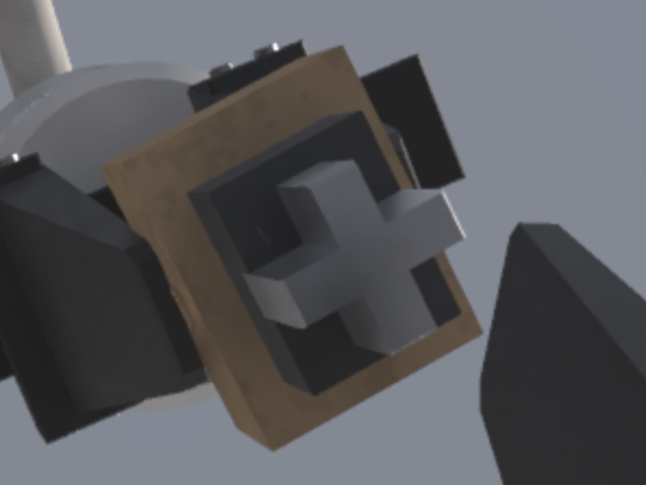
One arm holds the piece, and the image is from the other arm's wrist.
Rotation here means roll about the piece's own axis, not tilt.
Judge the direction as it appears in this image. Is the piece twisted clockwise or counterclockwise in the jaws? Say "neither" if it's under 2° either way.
counterclockwise
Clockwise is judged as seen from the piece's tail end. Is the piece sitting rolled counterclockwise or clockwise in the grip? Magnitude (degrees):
clockwise, 5°
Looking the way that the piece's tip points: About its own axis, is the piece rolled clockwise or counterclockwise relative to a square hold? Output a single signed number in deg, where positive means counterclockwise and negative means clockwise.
-5
